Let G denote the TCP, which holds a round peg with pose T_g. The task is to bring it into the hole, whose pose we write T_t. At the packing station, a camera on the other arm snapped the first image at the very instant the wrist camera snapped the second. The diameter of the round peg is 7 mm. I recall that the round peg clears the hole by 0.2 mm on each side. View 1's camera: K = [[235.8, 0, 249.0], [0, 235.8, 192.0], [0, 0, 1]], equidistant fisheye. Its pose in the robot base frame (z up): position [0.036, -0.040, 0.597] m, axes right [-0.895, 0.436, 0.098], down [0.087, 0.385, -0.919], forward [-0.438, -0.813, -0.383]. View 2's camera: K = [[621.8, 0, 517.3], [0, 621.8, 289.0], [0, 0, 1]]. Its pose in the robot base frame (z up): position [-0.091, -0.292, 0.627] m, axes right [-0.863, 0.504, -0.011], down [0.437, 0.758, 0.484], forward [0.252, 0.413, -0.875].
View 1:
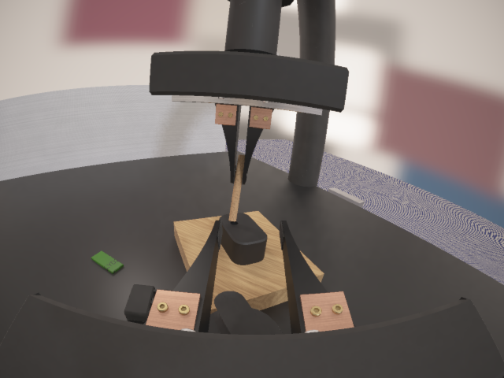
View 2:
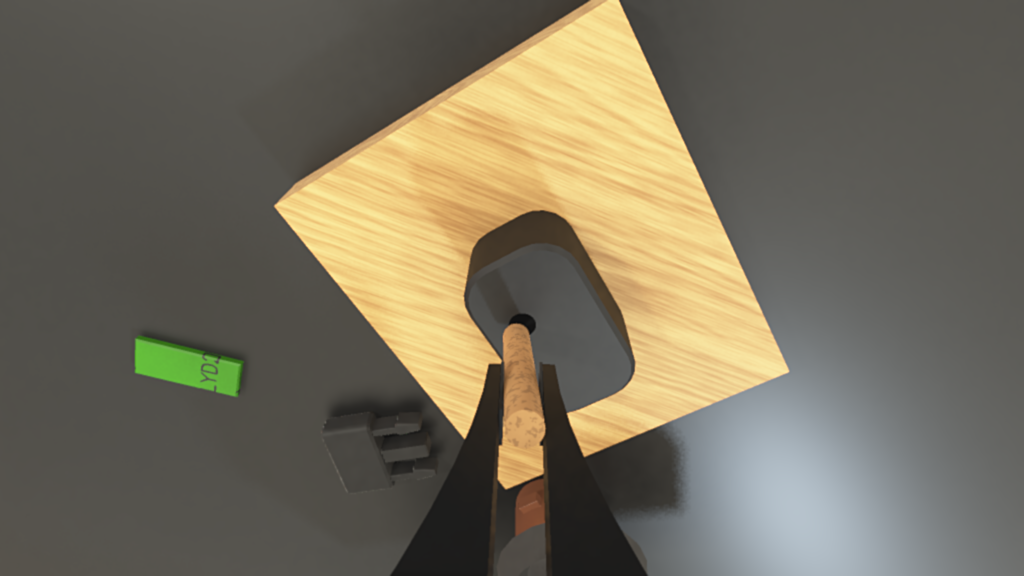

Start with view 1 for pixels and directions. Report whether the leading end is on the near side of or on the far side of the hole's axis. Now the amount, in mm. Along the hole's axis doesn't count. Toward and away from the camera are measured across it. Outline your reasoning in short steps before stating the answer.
View 1: leading end at (232, 220), hole at (234, 222)
View 2: leading end at (516, 336), hole at (522, 325)
Let g be the gap along the axis, d the offset away from view 1's camera, and s the offset to the right in view 1
s ≈ -1.8 mm
In view 1 it looks 2.1 mm out along the axis: 0.86 g + 0.5 d = 2.1
In view 2 it looks 3.0 mm out along the axis: 0.53 g - 0.84 d - 0.09 s = 3.0
Solving: g = 3.2 mm, d = -1.3 mm
Final answer: near side, 1.3 mm
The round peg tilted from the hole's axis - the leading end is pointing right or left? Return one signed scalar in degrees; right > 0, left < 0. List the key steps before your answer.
Leading end at (232, 220)
50 mm back along its center line: (240, 167)
If it were straight, that would be at (236, 169)
The difference has a component of 3.8 px right
At about 1.13 px/mm, that's 3.8 / 1.13 = 3.4 mm
Its rear end leans asin(3.4 / 50) = 4° that way, so its leading end points left
Final answer: -4
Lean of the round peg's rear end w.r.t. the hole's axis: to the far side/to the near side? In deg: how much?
far side, 18°
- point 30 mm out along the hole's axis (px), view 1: (236, 193)
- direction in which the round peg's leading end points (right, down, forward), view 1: [-0.15, 0.99, 0.07]
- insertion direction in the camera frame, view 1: [-0.10, 0.92, 0.38]
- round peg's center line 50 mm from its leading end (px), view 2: (522, 405)
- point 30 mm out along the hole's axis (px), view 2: (521, 395)
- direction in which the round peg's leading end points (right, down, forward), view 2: [-0.03, -0.18, 0.98]
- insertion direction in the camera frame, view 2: [0.01, -0.48, 0.88]
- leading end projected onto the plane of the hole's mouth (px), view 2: (516, 329)
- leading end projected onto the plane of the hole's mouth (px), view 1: (232, 223)
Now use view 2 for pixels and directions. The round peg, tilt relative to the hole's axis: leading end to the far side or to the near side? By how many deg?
far side, 18°
